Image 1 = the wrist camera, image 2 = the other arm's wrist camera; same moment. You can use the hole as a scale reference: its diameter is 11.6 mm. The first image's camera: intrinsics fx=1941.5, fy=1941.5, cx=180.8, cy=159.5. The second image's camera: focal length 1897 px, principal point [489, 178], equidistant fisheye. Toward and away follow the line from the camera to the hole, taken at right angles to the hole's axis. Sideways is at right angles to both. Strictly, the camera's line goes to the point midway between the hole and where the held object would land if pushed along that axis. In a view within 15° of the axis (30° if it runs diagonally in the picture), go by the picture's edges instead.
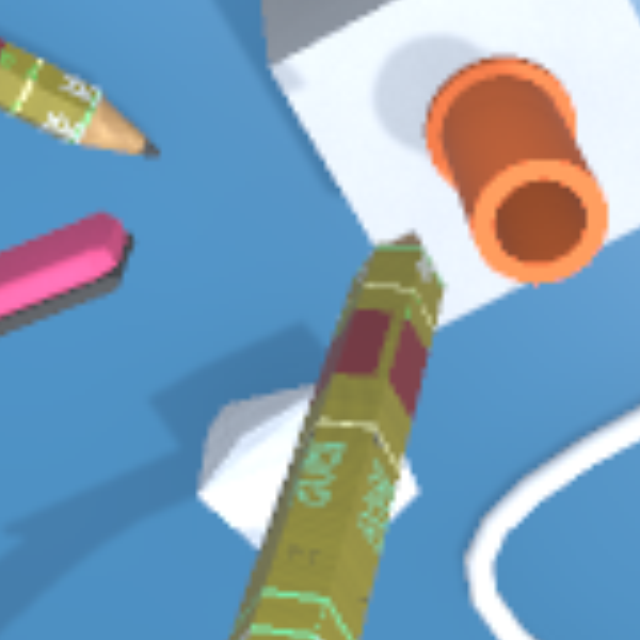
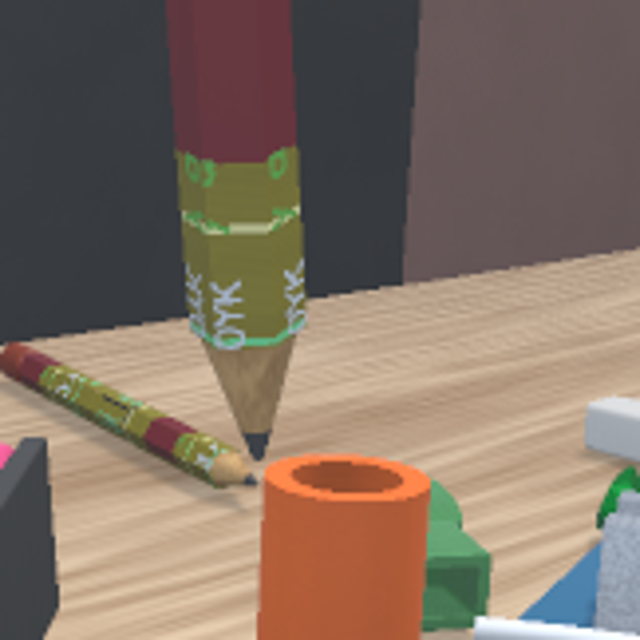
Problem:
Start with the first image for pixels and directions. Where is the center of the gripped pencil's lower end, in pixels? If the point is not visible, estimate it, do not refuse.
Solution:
[412, 235]
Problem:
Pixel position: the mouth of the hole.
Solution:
[540, 222]
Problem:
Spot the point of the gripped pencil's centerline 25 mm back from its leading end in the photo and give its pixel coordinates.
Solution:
[385, 327]
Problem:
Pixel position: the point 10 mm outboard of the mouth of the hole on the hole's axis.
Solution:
[554, 256]
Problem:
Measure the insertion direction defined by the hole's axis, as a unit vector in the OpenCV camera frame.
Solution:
[0.00, -0.37, 0.93]
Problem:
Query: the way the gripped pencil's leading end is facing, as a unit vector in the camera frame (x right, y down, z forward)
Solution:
[0.23, -0.37, 0.90]
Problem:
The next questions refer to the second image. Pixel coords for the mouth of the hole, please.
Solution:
[347, 477]
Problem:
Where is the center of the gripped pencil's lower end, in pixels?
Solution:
[258, 458]
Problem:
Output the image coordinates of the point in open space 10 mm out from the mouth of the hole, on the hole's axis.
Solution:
[353, 380]
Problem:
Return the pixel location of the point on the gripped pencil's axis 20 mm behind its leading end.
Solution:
[243, 256]
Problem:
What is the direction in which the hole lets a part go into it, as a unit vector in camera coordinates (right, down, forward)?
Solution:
[-0.07, 0.99, 0.12]
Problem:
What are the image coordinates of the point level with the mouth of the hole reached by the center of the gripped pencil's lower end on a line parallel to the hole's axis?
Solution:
[255, 513]
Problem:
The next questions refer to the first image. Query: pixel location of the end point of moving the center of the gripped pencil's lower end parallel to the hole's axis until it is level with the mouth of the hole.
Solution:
[407, 218]
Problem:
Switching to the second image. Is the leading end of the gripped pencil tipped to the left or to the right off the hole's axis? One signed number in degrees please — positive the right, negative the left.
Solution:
+6
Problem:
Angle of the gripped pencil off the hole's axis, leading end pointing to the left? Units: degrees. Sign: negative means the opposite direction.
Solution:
-6
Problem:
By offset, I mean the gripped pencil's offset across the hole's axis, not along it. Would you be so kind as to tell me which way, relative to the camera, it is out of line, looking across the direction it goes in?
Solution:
Toward the camera
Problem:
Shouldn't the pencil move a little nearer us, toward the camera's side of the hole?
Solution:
No
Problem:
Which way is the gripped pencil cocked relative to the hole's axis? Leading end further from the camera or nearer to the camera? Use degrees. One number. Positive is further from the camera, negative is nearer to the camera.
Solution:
+12
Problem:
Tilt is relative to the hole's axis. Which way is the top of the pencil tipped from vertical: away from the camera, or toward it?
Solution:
toward
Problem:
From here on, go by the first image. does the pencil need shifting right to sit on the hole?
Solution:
yes
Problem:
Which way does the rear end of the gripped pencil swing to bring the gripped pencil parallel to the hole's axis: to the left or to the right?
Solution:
Right
